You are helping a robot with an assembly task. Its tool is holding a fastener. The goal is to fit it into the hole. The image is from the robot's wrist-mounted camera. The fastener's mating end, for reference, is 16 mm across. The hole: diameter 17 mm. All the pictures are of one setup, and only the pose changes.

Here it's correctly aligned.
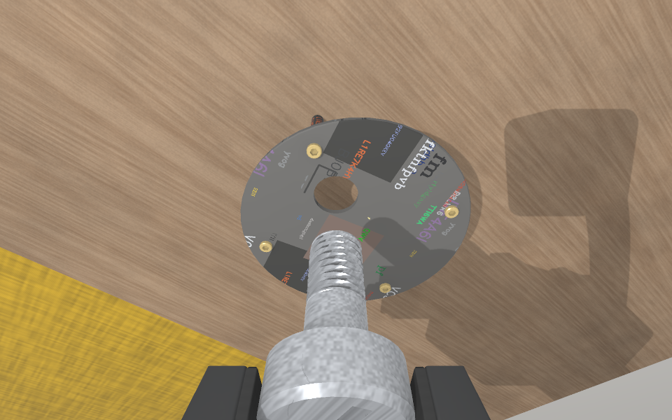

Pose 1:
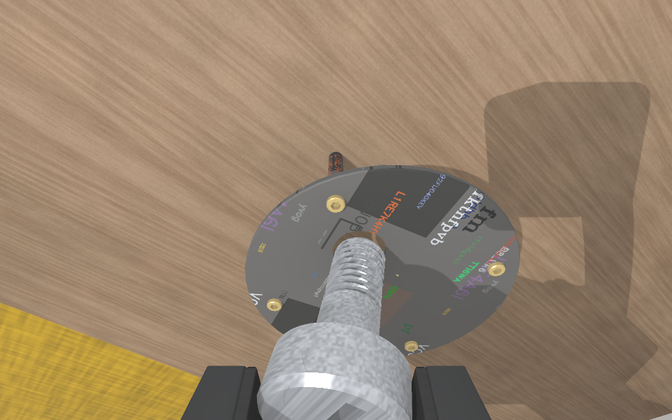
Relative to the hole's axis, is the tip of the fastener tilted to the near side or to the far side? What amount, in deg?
Far side, 4.6°
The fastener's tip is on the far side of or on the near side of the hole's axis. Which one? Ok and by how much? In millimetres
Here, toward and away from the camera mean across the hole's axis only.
0 mm
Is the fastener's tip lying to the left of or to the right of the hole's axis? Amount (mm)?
0 mm
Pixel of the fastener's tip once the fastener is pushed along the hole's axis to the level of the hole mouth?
(359, 251)

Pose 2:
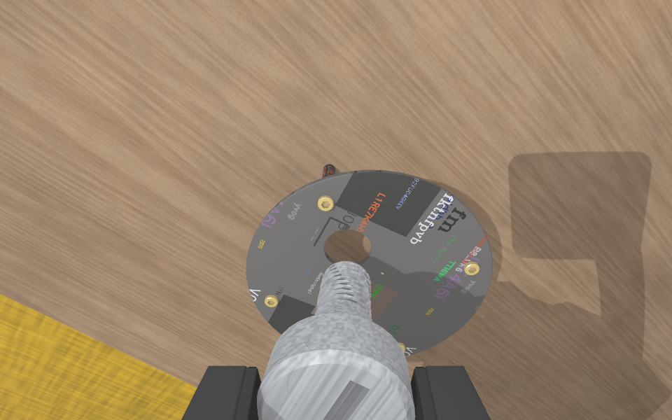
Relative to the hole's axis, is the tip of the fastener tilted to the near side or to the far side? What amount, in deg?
Far side, 11.4°
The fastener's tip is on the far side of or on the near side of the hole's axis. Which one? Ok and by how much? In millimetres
Far side, 3 mm
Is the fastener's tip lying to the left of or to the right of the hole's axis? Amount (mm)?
0 mm
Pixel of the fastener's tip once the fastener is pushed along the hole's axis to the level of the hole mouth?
(346, 256)

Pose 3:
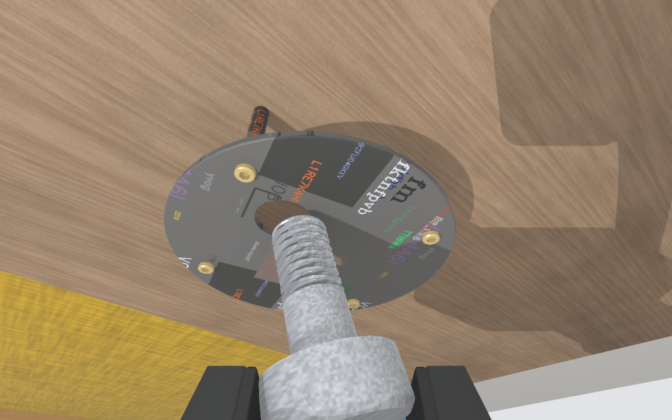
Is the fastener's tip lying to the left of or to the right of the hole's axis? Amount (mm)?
Right, 5 mm
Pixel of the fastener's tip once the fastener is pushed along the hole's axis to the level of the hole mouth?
(299, 221)
